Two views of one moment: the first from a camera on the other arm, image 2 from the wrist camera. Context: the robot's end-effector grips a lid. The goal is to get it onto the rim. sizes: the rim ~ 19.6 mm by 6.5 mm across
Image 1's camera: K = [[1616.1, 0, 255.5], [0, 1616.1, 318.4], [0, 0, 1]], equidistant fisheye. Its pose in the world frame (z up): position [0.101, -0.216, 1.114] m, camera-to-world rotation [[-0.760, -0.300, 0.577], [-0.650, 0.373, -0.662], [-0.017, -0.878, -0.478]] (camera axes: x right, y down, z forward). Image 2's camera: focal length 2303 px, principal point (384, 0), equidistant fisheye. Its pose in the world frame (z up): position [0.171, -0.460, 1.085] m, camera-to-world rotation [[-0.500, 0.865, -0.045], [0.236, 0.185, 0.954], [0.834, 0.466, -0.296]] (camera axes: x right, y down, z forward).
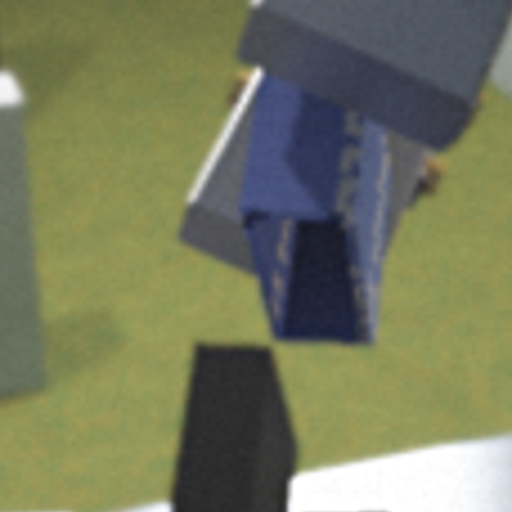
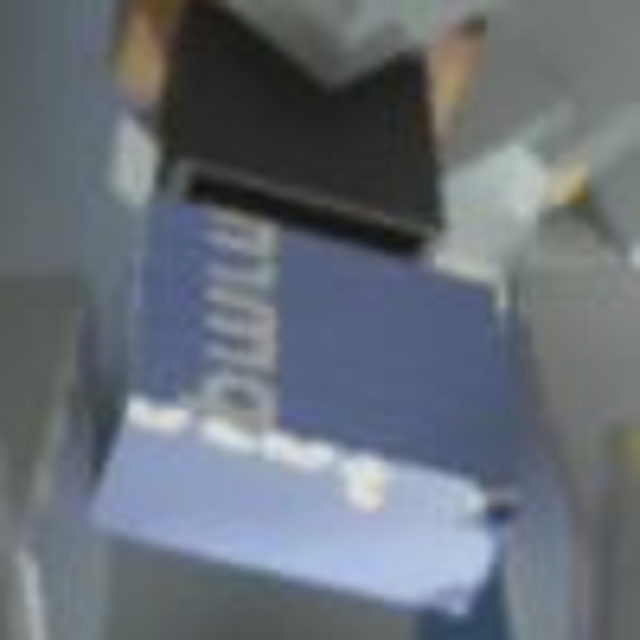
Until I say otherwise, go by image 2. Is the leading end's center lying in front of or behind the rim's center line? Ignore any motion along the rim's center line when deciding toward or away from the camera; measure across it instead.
In front

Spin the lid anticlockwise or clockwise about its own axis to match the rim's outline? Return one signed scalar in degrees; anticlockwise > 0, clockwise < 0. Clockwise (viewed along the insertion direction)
0

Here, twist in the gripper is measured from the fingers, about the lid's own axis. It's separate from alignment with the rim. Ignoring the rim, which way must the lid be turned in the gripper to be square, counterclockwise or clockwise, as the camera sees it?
It must be turned counterclockwise in the gripper.

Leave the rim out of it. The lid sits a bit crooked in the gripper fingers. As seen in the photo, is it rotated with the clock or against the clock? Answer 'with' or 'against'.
with
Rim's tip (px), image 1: (249, 398)
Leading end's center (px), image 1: (310, 284)
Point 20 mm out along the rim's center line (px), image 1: (276, 208)
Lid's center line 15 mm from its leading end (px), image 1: (326, 151)
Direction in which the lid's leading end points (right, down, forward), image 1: [-0.12, 0.86, -0.49]
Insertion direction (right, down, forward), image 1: [-0.12, 0.86, -0.49]
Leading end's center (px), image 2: (299, 297)
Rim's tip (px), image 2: (299, 233)
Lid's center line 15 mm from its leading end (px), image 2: (303, 451)
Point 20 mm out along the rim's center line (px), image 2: (302, 420)
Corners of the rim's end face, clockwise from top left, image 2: (177, 158), (447, 233), (415, 303), (150, 232)
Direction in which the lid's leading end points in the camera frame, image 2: [-0.04, -0.50, 0.87]
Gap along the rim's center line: 12.7 mm
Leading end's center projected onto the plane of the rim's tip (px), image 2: (297, 184)
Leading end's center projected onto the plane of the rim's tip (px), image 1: (294, 407)
